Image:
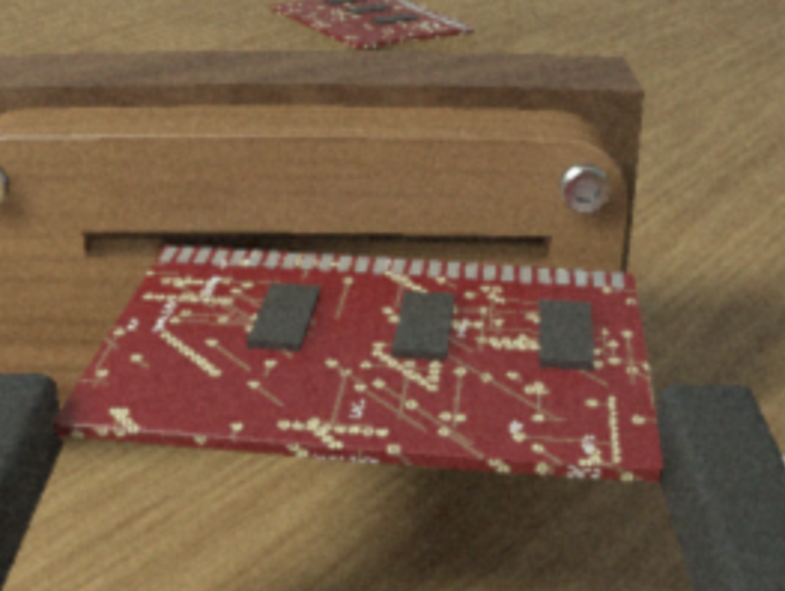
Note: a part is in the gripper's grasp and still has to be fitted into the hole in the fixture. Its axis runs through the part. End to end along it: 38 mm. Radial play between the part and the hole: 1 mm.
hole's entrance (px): (314, 246)
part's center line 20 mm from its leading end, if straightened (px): (395, 353)
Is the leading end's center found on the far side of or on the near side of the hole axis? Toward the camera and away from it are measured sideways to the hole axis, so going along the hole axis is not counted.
near side
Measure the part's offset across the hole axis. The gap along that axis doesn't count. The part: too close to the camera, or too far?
Too close
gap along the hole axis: 6.1 mm
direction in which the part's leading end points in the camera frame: [0.17, -0.47, 0.86]
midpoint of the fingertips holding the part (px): (356, 418)
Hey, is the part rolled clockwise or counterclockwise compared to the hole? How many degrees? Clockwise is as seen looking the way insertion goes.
0°
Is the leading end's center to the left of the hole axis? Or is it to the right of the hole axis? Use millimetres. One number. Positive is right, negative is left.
9.3
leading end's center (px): (395, 264)
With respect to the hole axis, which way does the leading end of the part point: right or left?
right
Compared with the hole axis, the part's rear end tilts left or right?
left
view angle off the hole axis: 25°
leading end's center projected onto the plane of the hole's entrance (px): (395, 241)
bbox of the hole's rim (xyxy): [82, 230, 551, 264]
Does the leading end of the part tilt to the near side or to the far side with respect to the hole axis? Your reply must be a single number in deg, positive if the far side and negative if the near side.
0
